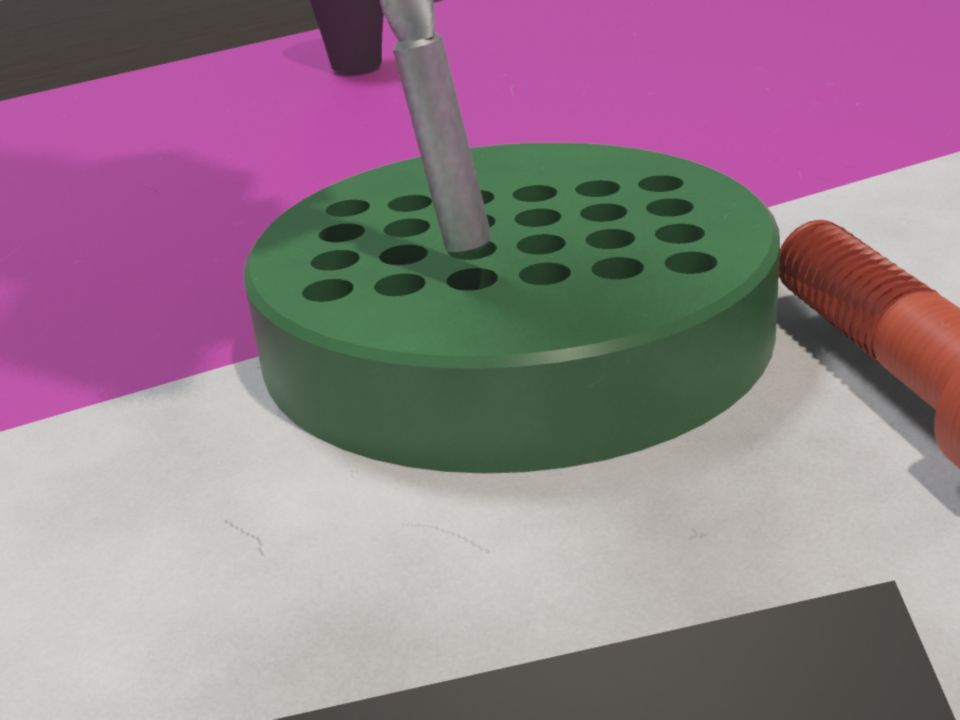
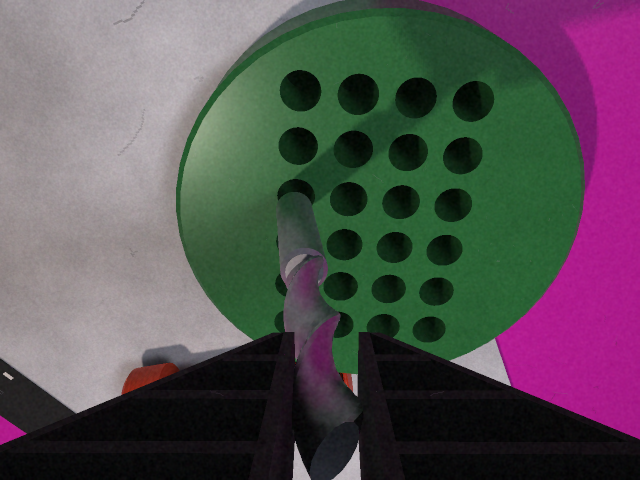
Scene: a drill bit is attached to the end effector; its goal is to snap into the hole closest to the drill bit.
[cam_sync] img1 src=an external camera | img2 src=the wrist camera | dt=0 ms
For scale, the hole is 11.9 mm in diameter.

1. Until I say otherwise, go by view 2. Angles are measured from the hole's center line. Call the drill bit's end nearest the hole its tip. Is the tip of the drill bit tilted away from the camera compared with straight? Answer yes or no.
yes
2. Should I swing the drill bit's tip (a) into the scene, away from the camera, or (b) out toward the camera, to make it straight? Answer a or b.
b
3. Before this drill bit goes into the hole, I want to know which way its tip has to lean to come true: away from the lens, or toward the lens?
Toward the lens
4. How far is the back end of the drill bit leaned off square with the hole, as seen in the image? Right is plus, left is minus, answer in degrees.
5°
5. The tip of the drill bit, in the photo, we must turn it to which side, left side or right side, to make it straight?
right
